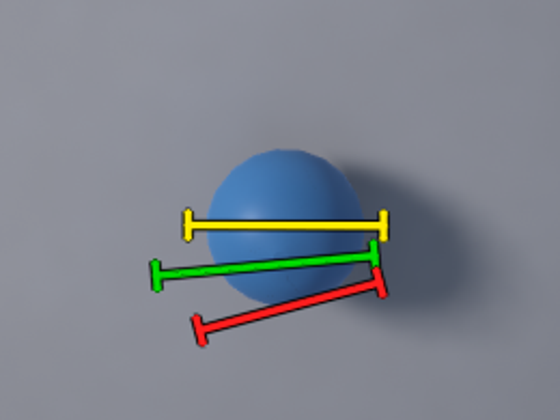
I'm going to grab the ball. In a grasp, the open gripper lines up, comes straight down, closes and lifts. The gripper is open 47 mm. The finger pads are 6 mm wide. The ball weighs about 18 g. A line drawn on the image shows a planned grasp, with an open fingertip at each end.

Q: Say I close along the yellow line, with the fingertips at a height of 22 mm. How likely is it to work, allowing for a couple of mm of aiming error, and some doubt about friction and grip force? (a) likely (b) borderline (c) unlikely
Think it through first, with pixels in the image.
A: Open fingertips: (188, 225) and (383, 225)
Way in: clear.
The fingers overlap it by 16 mm from their tips.
Width at the pads: 37 mm
Once gripped, the pads press on it about 10° from head-on.
Weight: about 18 g
Center of mass: (285, 227), 2 mm horizontally from the middle of where it's gripped
The pads can hold that.
Answer: a
